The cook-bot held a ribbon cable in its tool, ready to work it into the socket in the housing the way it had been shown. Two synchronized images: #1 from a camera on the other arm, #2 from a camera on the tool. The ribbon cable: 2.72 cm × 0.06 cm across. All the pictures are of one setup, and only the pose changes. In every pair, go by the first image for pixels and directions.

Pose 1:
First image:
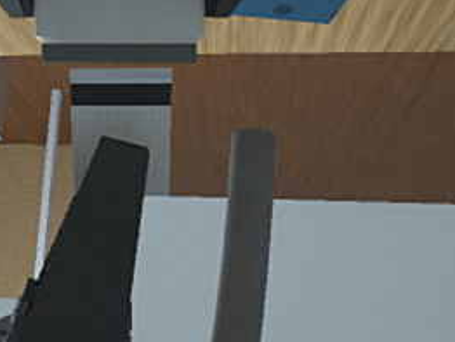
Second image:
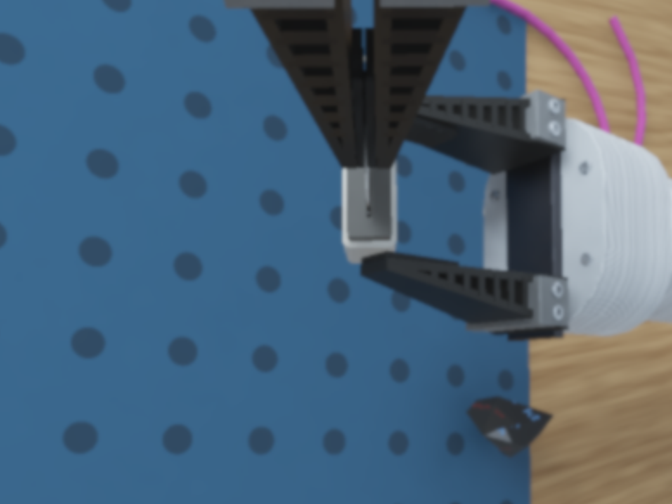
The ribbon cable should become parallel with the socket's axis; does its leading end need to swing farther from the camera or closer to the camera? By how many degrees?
0°
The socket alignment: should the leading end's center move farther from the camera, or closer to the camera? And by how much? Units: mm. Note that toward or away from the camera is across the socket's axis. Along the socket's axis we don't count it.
0 mm
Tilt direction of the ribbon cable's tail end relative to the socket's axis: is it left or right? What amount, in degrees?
0°
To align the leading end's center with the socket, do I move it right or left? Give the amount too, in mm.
0 mm
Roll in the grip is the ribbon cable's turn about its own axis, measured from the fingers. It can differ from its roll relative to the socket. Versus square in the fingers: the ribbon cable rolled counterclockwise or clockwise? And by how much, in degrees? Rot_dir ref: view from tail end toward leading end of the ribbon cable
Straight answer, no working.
0°
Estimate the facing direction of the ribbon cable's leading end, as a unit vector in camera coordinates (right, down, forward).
[0.00, -0.94, -0.35]

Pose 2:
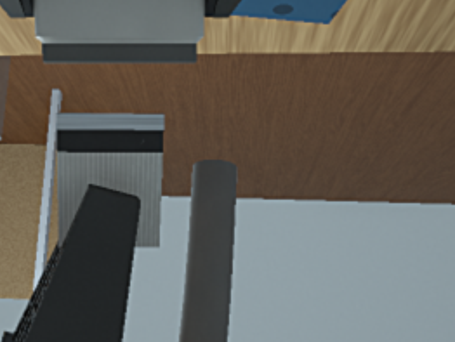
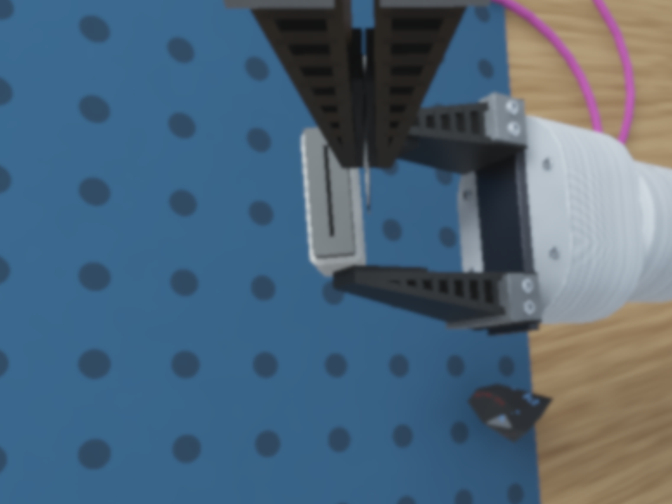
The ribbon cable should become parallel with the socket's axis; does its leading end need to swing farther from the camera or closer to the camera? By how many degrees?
Closer, 2°
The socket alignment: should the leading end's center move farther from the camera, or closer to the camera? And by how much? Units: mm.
Farther, 13 mm
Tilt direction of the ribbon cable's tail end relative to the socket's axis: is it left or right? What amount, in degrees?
Left, 1°
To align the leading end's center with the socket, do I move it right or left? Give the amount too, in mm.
Right, 3 mm
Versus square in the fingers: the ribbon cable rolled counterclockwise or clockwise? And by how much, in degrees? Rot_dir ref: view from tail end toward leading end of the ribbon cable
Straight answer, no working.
0°
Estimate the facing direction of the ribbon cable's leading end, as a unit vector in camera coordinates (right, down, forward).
[0.02, -0.95, -0.31]

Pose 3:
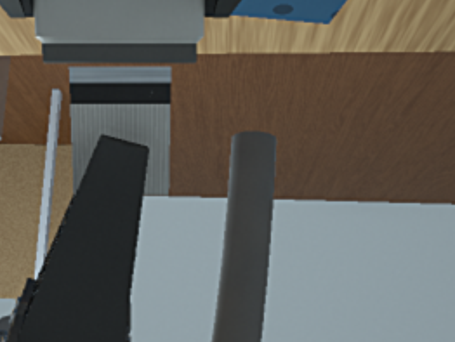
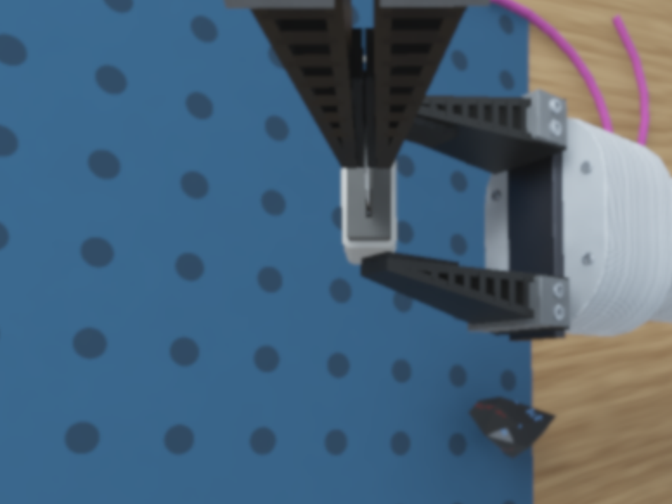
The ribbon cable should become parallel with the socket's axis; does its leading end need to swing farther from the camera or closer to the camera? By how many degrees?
0°
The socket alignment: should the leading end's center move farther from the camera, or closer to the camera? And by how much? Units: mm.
0 mm
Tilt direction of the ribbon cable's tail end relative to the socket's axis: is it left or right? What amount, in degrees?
0°
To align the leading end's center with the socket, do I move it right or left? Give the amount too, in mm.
0 mm
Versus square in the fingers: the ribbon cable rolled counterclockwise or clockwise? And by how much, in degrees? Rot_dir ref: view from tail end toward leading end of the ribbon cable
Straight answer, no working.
0°
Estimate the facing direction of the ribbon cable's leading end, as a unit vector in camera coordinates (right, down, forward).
[0.00, -0.94, -0.35]

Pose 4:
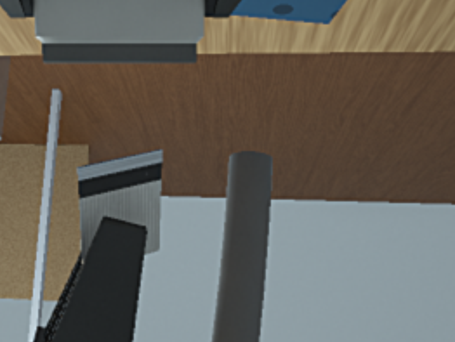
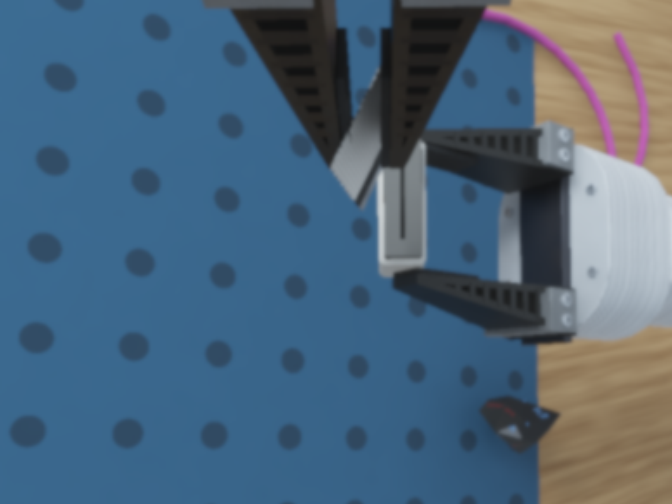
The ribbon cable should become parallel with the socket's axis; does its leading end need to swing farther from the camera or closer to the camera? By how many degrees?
Farther, 9°
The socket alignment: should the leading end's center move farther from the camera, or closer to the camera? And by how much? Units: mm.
Closer, 7 mm
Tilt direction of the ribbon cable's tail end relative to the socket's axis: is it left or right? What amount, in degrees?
0°
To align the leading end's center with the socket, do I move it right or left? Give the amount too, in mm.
0 mm
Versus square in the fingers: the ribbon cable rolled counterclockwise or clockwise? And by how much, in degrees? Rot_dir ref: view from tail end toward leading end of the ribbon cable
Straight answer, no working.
Clockwise, 27°
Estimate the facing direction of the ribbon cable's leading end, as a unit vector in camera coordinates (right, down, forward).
[0.00, -0.87, -0.50]

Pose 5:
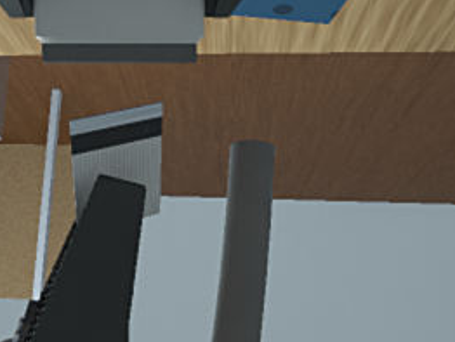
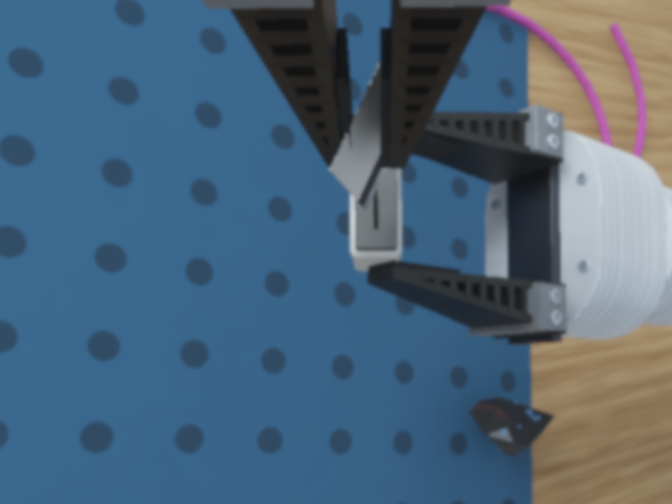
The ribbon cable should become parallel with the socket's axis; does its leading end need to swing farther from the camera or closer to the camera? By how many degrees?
Farther, 12°
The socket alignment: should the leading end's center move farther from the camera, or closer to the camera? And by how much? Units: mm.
Farther, 3 mm
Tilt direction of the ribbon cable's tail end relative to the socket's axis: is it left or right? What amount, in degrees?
0°
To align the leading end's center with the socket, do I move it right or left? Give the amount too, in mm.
Right, 1 mm
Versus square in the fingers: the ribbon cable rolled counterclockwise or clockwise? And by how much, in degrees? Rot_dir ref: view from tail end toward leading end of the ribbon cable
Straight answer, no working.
Clockwise, 26°
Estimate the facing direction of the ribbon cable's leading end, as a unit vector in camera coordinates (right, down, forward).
[0.00, -0.85, -0.53]
